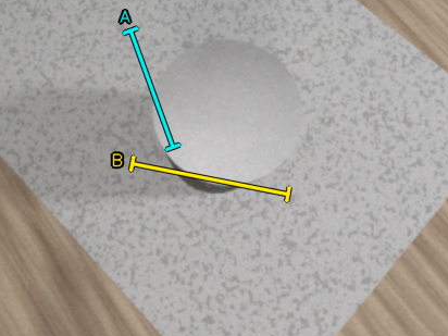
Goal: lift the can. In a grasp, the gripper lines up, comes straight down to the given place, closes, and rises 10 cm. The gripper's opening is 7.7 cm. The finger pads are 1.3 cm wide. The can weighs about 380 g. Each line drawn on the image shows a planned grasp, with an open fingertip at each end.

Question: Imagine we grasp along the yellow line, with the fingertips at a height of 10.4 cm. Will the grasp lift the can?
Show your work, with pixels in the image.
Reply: Open fingertips: [132, 163] and [288, 194]
Way in: clear.
The fingers overlap it by 0.6 cm from their tips.
They meet a corner or a slope.
That's too steep for friction to hold.
Answer: No.
